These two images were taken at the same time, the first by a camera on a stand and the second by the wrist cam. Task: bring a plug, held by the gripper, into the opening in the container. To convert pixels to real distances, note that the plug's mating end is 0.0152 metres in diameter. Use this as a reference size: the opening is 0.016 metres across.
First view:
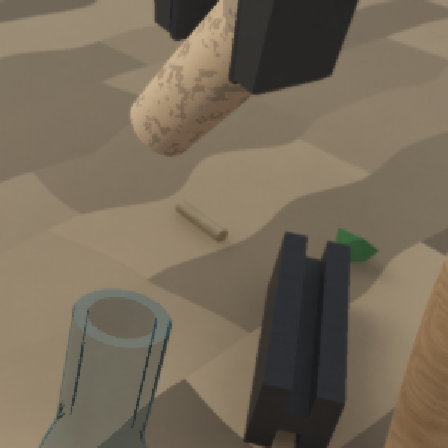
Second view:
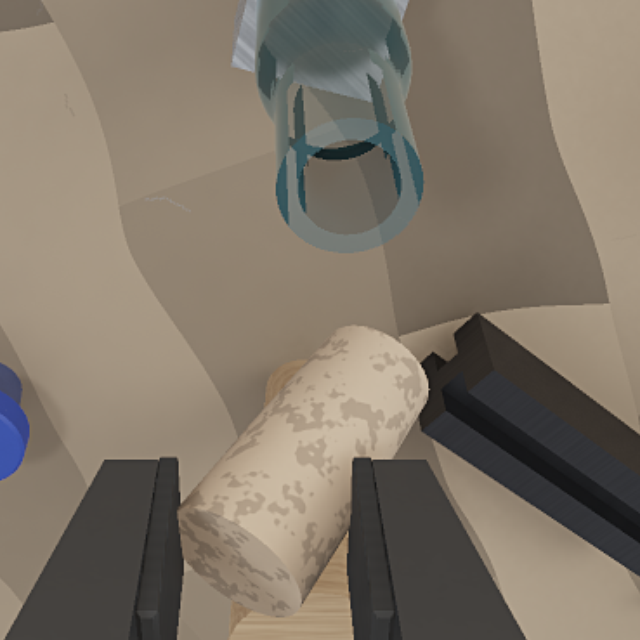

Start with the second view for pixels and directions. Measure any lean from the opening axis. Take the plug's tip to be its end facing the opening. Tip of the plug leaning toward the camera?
Yes
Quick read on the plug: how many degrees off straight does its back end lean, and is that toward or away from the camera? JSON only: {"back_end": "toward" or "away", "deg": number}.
{"back_end": "away", "deg": 5}
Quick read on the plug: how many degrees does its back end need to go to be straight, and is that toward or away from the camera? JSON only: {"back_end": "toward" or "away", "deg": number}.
{"back_end": "toward", "deg": 5}
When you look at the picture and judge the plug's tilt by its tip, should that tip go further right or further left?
The tip should go further left.
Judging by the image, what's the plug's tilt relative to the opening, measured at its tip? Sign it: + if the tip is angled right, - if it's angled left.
34°
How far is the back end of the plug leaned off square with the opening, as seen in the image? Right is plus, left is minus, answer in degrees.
-34°
